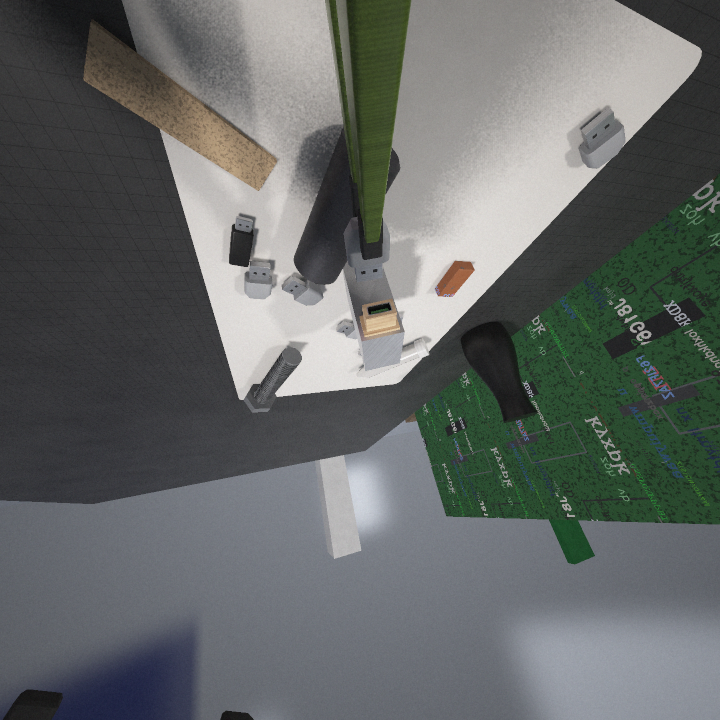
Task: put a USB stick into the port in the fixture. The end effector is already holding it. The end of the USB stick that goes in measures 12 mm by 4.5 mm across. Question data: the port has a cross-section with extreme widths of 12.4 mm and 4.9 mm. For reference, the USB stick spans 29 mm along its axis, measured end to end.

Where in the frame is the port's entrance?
(379, 308)
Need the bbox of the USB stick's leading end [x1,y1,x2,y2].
[355, 270, 382, 282]
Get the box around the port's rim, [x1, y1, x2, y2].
[367, 302, 391, 314]
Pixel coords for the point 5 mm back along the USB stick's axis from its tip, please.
(368, 268)
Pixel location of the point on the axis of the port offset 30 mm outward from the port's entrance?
(379, 269)
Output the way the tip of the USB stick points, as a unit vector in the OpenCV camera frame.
[0.07, 0.42, 0.91]
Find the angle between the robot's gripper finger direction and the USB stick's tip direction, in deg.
1
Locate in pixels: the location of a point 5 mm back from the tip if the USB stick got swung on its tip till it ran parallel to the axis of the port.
(368, 268)
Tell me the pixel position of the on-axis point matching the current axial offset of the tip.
(379, 274)
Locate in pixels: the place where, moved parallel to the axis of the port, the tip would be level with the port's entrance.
(370, 310)
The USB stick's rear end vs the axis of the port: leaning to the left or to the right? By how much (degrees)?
0°
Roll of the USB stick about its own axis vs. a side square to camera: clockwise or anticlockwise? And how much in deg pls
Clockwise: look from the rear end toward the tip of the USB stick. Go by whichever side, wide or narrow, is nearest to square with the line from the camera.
8° anticlockwise
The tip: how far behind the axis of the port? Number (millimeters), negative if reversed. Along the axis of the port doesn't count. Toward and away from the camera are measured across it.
-0.9
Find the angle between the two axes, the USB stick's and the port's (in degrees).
0
